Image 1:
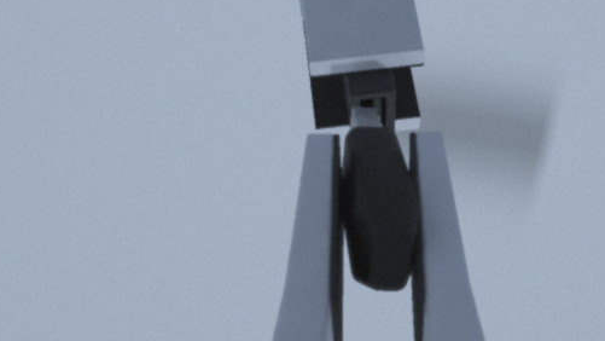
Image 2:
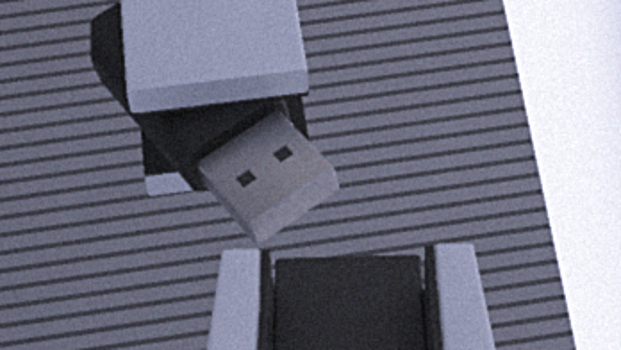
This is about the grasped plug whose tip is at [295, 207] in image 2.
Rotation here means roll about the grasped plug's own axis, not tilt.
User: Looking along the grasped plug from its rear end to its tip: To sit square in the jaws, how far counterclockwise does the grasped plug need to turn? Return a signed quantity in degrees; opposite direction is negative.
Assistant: 6.9
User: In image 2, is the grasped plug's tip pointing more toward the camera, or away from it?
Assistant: toward
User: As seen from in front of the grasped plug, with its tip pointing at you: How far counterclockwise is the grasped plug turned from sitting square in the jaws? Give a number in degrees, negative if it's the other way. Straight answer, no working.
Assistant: 6.9
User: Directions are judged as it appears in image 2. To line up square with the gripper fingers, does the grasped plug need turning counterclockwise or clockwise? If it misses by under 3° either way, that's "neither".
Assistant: clockwise
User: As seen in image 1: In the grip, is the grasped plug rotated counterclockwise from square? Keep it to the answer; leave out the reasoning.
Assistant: no
